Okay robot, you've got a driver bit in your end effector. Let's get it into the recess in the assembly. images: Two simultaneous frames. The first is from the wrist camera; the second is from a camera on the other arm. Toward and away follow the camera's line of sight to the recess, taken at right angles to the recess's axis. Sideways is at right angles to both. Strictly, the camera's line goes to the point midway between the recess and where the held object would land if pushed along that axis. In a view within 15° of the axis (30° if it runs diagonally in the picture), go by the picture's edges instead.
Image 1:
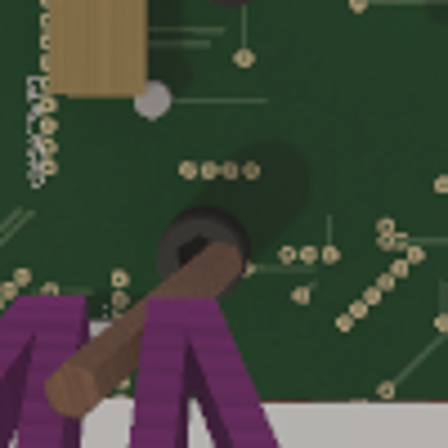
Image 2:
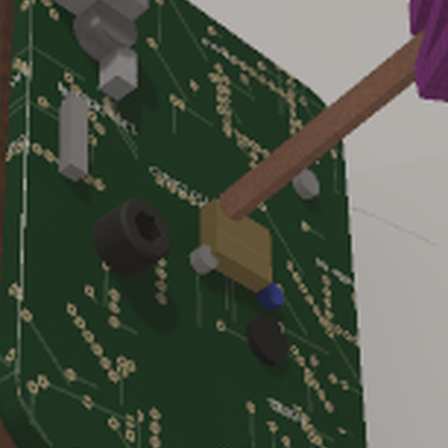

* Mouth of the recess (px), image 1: [201, 259]
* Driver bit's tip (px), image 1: [222, 261]
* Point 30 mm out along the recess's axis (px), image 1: [164, 337]
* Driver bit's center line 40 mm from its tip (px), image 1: [79, 385]
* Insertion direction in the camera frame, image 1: [-0.02, 0.07, 1.00]
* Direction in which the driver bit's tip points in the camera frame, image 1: [0.12, 0.07, 0.99]
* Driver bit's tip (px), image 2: [228, 209]
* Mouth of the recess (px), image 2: [148, 227]
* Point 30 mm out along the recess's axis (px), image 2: [343, 100]
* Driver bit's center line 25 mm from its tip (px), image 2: [395, 75]
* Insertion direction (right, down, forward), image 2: [-0.77, 0.35, 0.54]
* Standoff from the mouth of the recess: 11.0 mm
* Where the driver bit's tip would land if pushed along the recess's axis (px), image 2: [160, 252]
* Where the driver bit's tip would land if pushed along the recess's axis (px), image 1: [231, 237]
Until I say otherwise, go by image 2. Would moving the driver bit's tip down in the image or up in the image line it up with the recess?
Up
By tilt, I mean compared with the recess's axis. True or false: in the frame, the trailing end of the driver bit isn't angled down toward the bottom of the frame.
True
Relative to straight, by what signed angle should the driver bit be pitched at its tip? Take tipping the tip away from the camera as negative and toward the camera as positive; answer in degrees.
-5.7°
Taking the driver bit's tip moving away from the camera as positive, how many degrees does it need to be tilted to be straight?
5.7°
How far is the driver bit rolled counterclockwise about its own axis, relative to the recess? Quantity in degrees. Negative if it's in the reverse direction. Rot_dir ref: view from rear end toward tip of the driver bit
16.5
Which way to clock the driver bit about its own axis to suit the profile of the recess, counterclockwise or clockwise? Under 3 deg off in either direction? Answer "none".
Clockwise
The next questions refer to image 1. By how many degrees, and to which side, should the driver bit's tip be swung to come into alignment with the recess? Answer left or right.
7.9 degrees, left
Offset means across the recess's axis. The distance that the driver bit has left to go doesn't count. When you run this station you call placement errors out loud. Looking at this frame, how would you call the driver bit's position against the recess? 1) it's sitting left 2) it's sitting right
2
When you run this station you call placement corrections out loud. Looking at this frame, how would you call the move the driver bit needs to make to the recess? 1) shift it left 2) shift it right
1
